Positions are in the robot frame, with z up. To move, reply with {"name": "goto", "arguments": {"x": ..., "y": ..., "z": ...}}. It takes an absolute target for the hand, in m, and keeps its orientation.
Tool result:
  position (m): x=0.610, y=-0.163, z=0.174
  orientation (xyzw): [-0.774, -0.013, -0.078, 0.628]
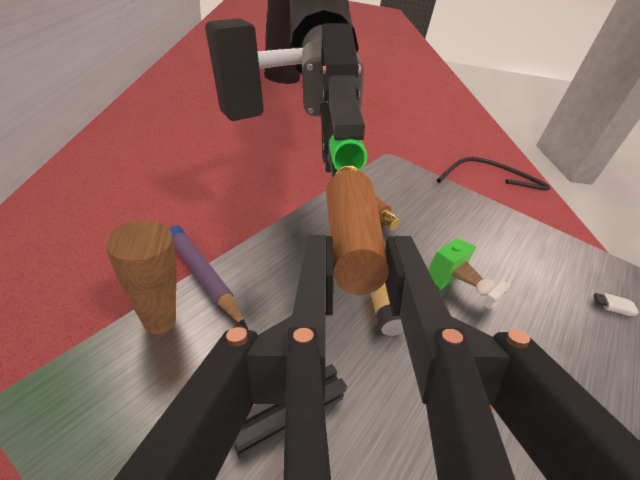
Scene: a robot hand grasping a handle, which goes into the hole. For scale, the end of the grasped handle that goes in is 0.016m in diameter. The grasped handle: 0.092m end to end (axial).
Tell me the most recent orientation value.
[-0.774, -0.013, -0.078, 0.628]

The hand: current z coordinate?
0.174
